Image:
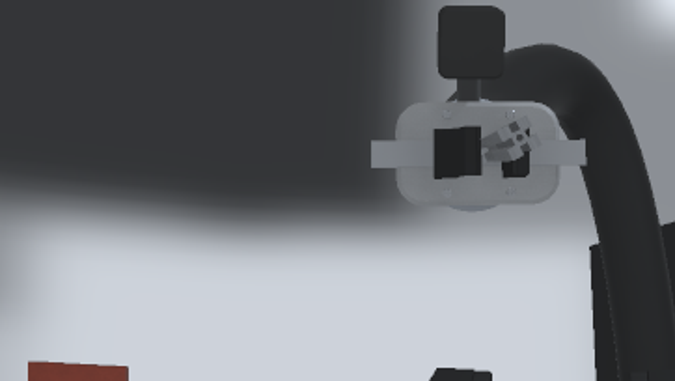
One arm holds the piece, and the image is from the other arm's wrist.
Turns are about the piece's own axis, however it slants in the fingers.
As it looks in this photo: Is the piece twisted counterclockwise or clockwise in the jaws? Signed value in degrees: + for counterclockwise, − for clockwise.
28
